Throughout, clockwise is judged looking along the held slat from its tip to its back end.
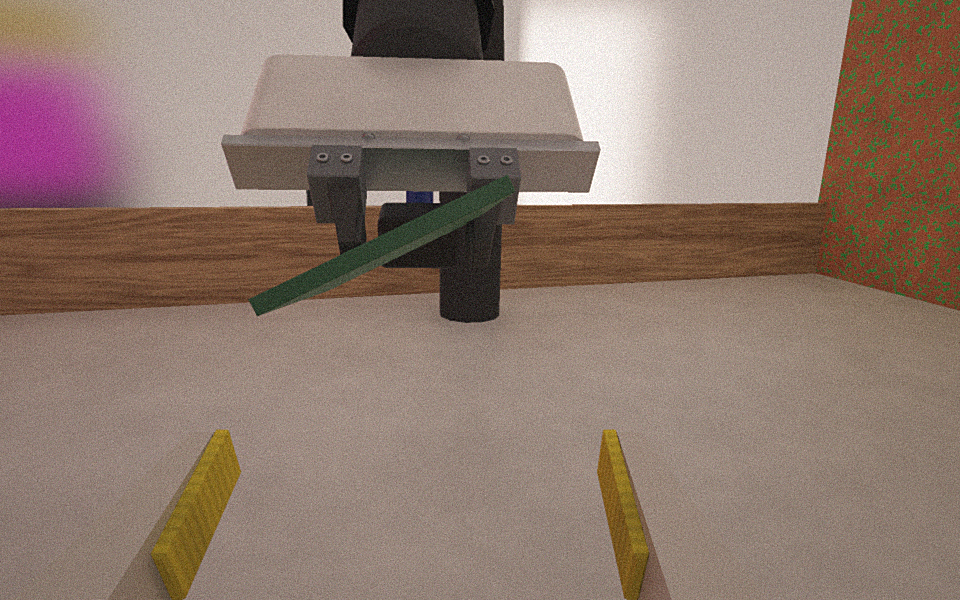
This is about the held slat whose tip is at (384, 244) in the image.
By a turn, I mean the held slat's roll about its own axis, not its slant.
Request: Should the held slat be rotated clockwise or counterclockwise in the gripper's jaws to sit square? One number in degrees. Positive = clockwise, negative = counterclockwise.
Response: 26
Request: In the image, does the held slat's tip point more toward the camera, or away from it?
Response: toward
